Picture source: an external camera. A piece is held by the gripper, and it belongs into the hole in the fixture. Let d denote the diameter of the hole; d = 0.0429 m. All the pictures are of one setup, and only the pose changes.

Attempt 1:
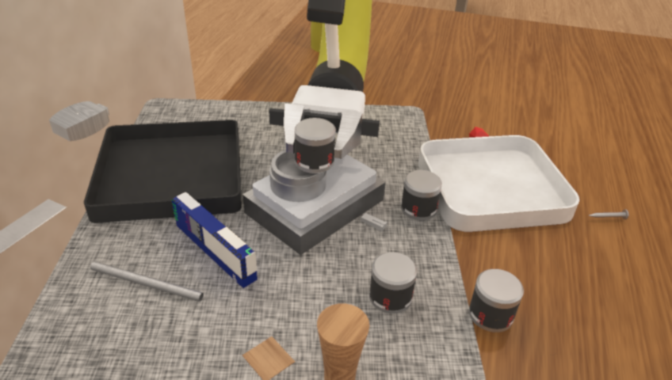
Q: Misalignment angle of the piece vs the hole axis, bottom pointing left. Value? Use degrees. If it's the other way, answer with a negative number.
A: 0.1

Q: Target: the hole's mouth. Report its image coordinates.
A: [298, 162]

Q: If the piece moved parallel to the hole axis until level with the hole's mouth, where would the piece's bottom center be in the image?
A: [314, 164]

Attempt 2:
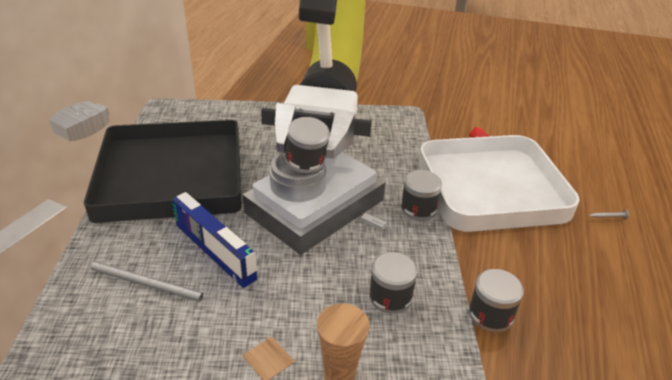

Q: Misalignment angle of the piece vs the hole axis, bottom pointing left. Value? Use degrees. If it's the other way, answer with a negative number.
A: 6.0

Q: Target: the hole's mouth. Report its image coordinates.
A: [298, 162]

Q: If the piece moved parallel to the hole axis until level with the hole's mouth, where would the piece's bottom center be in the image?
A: [304, 163]

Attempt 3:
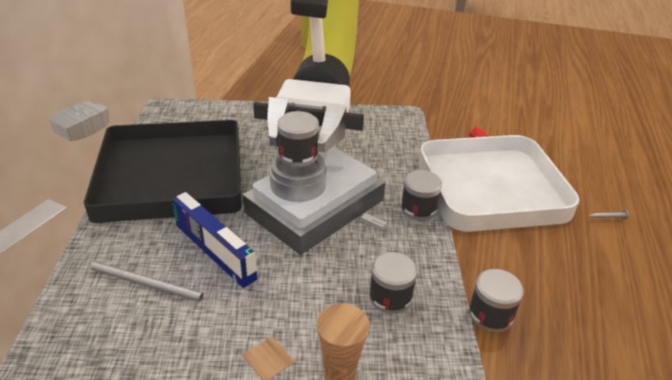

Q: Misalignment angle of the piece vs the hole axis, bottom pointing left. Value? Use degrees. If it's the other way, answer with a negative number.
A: 0.1

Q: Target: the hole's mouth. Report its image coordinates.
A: [298, 162]

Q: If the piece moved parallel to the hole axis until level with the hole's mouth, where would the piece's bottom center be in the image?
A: [298, 162]

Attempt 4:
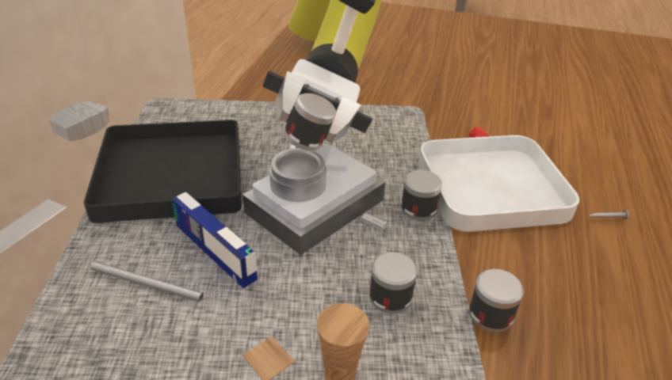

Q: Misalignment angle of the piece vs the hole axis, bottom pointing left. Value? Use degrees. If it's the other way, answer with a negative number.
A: 20.8

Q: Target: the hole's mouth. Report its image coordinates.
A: [298, 162]

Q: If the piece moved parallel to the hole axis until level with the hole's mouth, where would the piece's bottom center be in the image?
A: [302, 162]

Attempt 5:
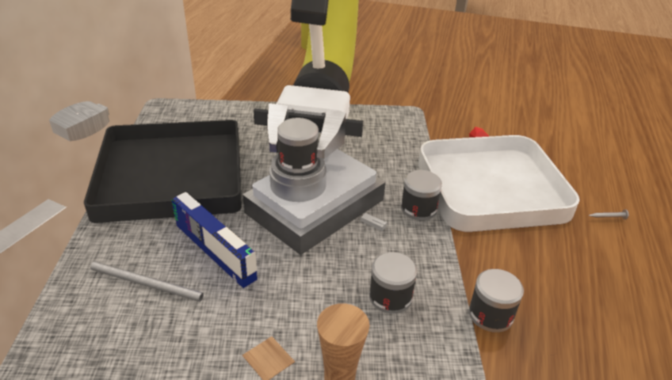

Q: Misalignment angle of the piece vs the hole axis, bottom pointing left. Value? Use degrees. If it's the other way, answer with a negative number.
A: 0.0

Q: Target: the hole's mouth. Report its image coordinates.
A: [298, 162]

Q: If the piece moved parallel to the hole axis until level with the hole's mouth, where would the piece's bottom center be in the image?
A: [298, 162]

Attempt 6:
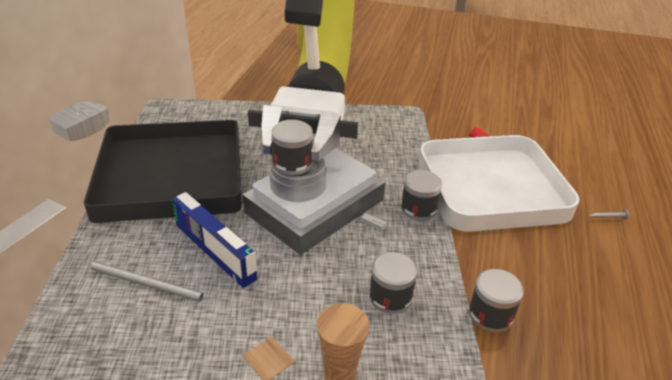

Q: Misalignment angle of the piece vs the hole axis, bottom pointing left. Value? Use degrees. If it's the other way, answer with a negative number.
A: 0.8

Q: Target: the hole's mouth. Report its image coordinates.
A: [298, 162]

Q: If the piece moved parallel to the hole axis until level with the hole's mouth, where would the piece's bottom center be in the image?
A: [292, 164]

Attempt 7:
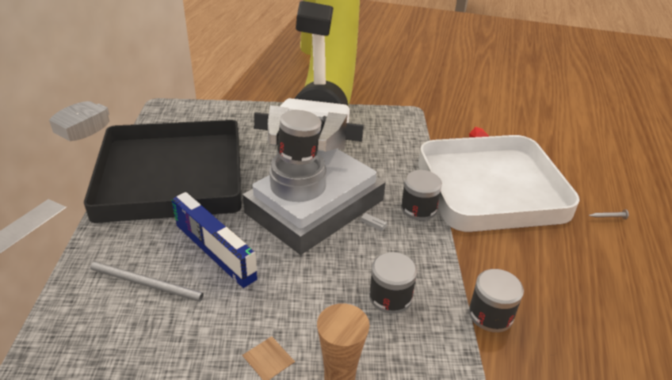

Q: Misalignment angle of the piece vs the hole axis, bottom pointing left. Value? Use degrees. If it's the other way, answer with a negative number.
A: 6.1

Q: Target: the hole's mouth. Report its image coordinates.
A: [298, 162]

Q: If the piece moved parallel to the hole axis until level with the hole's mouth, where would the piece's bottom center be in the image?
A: [296, 163]

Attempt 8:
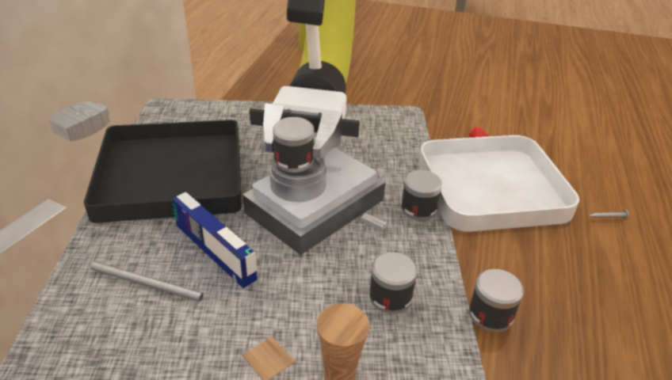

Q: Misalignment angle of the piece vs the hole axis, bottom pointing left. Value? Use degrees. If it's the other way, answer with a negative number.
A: -0.4

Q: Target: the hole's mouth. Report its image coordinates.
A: [298, 162]

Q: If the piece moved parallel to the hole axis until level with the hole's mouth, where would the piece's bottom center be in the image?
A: [294, 163]
